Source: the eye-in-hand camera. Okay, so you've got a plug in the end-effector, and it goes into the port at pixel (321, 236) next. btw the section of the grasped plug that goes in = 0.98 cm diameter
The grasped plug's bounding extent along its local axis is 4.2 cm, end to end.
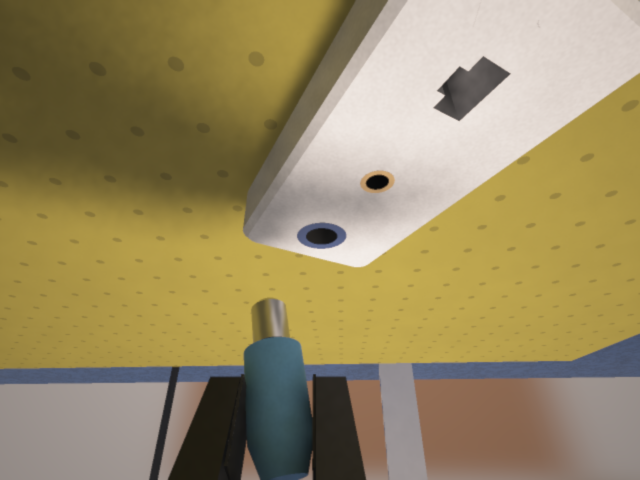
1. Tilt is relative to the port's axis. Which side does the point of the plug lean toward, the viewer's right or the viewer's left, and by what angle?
The viewer's left, 9°
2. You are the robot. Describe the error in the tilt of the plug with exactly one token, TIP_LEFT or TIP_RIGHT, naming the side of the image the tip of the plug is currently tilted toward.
TIP_LEFT
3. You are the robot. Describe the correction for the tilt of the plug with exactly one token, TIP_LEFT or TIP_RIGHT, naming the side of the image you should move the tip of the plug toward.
TIP_RIGHT
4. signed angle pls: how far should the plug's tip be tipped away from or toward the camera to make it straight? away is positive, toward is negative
-11°
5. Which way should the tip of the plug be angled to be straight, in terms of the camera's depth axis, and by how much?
Toward the camera, 11°
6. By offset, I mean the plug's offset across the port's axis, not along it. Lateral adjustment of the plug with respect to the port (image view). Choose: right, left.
Right
